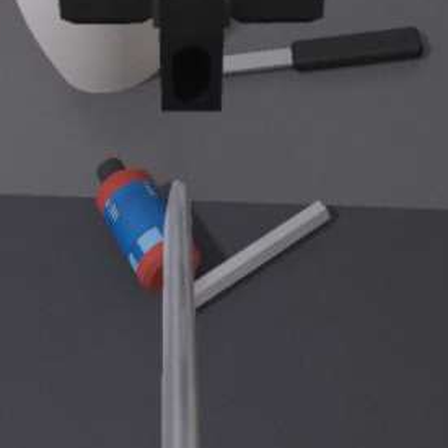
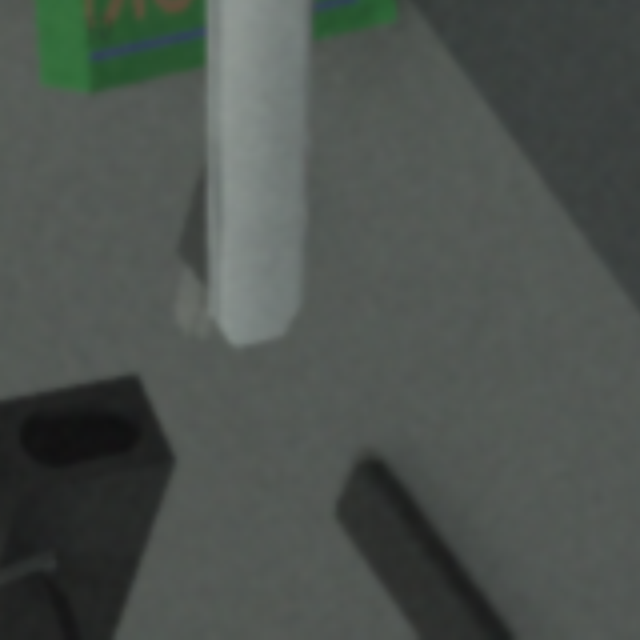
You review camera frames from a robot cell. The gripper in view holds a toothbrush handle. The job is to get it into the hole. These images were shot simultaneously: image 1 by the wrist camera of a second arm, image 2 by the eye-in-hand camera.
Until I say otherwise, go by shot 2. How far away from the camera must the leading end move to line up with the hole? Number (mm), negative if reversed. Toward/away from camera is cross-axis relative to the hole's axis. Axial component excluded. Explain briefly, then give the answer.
Shot 2: leading end at (257, 332), hole at (81, 431)
Shot 1: leading end at (176, 194), hole at (191, 75)
Let g be the gap along the axis, d the offset away from shot 2's camera, and s the offset to the right in shot 2
s ≈ 11.5 mm
In shot 2 it looks 11.9 mm out along the axis: 0.65 g + 0.76 d - 0.04 s = 11.9
In shot 1 it looks -2.2 mm across the axis (right is positive): 0.77 d - 0.63 s = -2.2
Solving: g = 11.4 mm, d = 6.6 mm
Answer: -6.6
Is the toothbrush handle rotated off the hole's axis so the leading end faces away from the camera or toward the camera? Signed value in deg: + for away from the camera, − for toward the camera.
9
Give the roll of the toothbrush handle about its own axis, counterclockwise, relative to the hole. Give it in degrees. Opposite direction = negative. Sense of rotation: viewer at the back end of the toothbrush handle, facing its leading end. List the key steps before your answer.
Across its leading end, its midline runs from (229, 339) to (285, 326)
Matched to the hole, that would run from (230, 343) to (283, 322)
So it's rolled about 9° clockwise
Answer: -9
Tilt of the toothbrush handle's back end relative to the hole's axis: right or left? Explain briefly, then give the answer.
Leading end at (257, 332)
30 mm back along its center line: (259, 79)
If it were straight, that would be at (354, 65)
The difference has a component of 85.4 px left
At about 12.7 px/mm, that's 85.4 / 12.7 = 6.7 mm
Its back end leans asin(6.7 / 30) = 13° that way, so its leading end points right
Answer: Left
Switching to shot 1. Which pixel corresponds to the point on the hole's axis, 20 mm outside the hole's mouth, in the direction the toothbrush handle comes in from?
(191, 182)
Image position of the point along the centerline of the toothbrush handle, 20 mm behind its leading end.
(178, 291)
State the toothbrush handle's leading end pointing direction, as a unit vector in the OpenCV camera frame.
[-0.02, -0.41, 0.91]
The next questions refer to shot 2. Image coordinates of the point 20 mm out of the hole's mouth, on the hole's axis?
(135, 262)
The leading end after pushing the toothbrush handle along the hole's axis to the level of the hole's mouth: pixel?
(224, 424)
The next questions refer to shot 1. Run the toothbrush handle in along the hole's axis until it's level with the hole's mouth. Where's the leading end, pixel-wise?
(177, 137)
